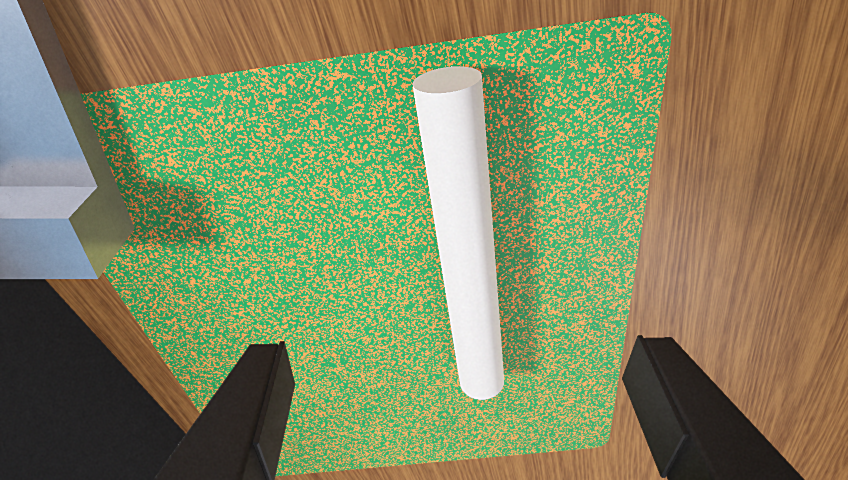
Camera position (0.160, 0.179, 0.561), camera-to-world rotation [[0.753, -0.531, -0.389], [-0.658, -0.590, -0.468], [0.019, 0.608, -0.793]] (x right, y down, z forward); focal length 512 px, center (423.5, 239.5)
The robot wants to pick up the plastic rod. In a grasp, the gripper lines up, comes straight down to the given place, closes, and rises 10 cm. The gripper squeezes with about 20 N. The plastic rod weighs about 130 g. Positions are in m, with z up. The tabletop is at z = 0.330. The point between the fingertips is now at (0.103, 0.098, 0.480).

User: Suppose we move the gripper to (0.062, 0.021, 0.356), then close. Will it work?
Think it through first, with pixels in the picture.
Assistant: Open fingertips: (397, 278) and (550, 275)
Their height above the table: 0.026 m
Way in: clear.
The fingers overlap it by 0.004 m from their tips.
They meet a corner or a slope.
That's too steep for friction to hold.
Answer: No
